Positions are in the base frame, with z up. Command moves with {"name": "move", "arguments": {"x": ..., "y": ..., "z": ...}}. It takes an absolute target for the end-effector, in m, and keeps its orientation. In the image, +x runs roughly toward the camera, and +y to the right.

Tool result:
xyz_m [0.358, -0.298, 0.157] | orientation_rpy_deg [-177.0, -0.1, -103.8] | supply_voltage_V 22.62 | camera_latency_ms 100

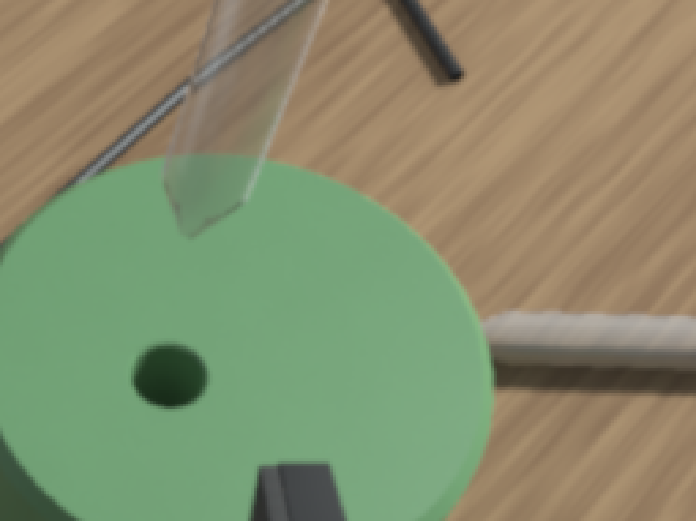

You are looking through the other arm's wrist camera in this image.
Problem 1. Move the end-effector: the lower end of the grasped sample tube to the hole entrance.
{"name": "move", "arguments": {"x": 0.353, "y": -0.296, "z": 0.125}}
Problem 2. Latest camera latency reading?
100 ms
